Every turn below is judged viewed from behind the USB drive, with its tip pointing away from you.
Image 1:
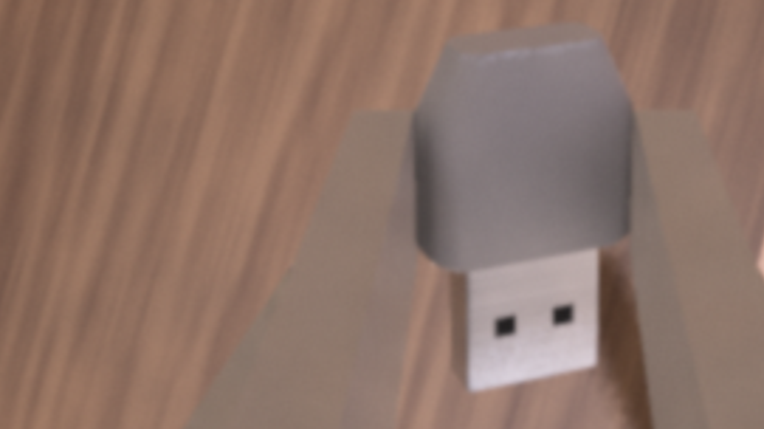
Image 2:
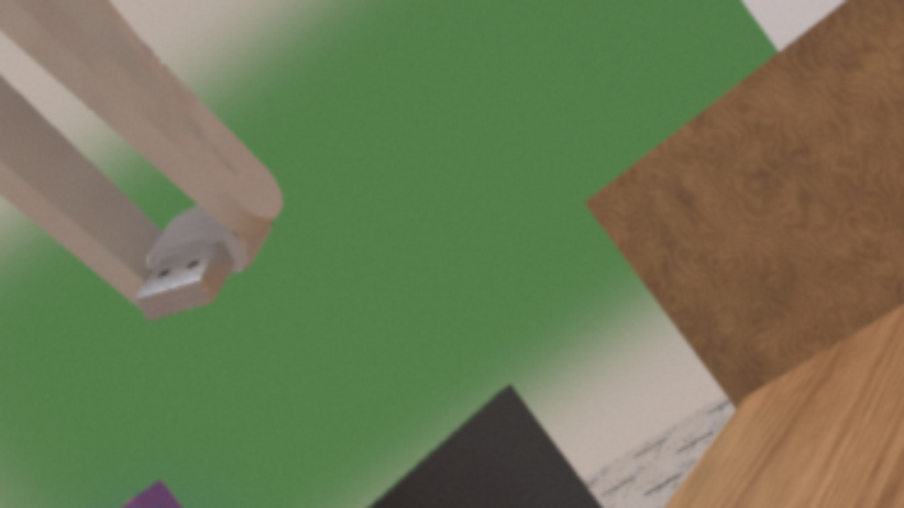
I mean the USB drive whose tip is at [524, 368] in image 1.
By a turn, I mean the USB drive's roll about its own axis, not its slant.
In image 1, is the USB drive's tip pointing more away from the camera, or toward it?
Away
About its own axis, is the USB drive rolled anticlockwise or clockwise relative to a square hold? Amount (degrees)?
23° anticlockwise
